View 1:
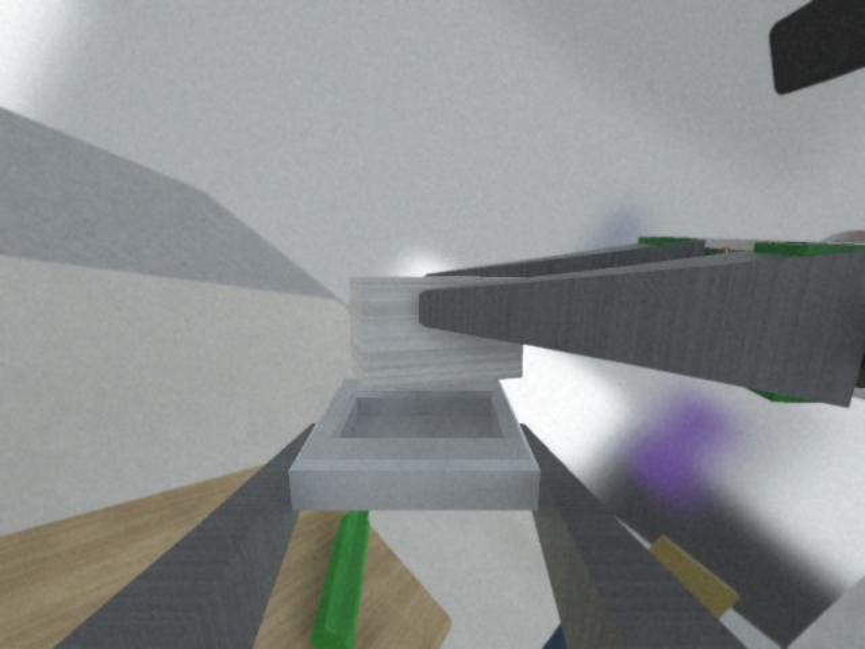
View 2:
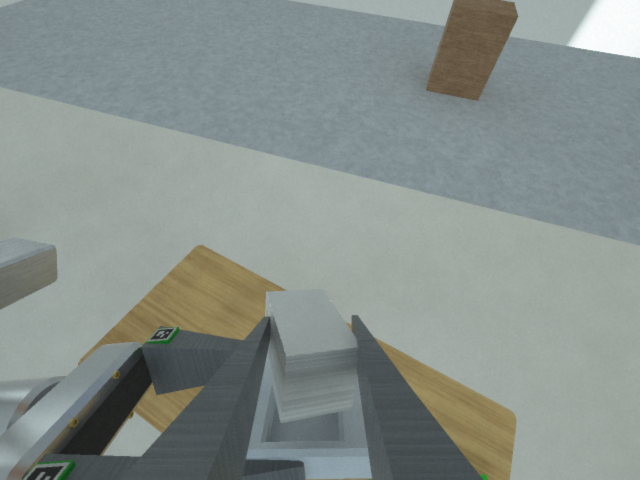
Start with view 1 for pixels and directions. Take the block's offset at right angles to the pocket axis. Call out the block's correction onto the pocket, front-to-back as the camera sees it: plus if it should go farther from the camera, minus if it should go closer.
+1 mm
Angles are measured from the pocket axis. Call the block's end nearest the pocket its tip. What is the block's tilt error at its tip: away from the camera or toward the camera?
The tip is off by 7° toward the camera.
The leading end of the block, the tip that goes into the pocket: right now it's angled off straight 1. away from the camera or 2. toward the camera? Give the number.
2
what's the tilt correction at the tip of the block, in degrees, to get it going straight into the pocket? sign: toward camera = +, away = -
-7°
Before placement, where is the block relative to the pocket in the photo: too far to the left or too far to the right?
It's too far to the right.
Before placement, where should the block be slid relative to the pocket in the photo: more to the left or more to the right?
It should be slid more to the left.
